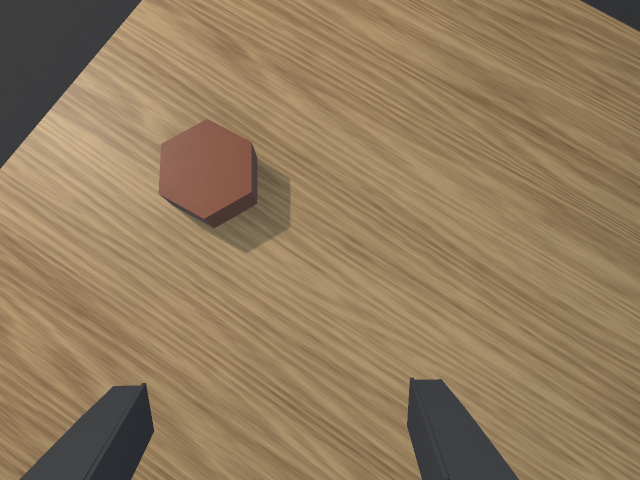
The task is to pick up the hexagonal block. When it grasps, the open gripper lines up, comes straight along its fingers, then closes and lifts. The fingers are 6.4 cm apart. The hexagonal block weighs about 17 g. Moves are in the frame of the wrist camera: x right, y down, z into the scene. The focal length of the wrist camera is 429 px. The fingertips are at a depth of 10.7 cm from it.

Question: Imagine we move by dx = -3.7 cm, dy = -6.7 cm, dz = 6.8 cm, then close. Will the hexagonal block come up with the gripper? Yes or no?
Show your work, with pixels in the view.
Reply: Open fingertips: [124, 176] and [282, 173]
Their height above the table: 1.3 cm
Way in: clear.
The fingers overlap it by 0.9 cm from their tips.
Width at the pads: 3.6 cm
Once gripped, the pads press on it head-on.
Weight: about 17 g
Center of mass: [210, 174]
The pads can hold that.
Answer: Yes

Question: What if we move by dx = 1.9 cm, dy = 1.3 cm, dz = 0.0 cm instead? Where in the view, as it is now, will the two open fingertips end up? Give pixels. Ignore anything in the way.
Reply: [225, 458] and [482, 452]

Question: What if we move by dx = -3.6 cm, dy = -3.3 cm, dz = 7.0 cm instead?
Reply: [129, 260] and [285, 257]

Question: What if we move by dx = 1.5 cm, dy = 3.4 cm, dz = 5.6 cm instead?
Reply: [248, 439] and [417, 435]
